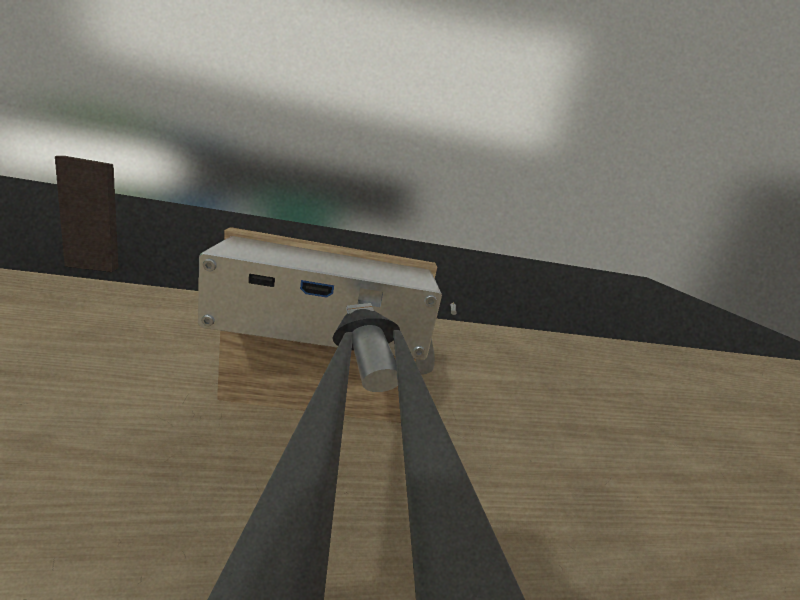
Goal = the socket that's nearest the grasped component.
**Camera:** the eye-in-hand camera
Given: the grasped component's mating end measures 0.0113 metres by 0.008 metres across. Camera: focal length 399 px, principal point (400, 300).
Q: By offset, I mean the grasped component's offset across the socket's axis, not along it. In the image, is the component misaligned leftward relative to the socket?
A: Yes

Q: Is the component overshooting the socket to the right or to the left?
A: left

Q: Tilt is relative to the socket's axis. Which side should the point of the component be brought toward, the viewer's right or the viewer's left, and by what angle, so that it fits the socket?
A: The viewer's right, 11°

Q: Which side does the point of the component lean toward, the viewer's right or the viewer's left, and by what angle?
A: The viewer's left, 11°

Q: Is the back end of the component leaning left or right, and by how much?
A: Right, 11°

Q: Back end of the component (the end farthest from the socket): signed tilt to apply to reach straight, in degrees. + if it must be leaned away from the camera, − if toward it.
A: -3°

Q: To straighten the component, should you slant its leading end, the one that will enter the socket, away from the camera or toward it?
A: away

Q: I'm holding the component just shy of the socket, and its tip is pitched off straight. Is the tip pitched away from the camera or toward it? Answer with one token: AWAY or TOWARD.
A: TOWARD

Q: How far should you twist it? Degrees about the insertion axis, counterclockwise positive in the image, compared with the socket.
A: -12
